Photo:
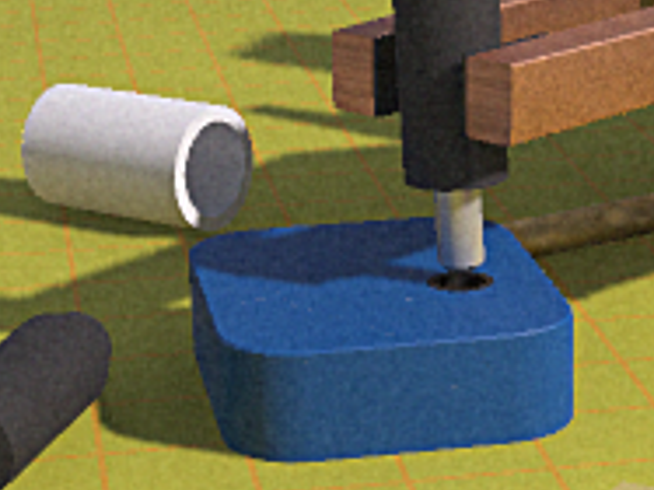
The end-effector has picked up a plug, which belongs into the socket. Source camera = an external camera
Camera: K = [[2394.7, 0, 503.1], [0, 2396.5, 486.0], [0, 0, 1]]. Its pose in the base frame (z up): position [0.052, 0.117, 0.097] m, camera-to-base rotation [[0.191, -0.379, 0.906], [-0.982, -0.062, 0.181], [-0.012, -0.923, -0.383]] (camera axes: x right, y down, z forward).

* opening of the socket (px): [460, 281]
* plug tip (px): [461, 267]
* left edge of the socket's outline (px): [434, 281]
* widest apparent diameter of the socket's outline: 51 px
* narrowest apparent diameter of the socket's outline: 16 px
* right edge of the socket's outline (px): [486, 281]
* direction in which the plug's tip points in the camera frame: [0.05, 0.93, 0.38]
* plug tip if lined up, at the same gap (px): [460, 267]
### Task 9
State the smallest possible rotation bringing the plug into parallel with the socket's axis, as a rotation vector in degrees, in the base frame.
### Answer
[2, 0, 0]
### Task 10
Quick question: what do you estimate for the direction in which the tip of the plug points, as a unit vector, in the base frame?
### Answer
[0.00, -0.04, -1.00]
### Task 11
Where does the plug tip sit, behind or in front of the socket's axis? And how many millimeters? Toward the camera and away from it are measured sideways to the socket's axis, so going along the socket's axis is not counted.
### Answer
behind, 0.2 mm
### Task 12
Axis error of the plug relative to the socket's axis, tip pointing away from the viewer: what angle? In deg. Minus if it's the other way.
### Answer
0
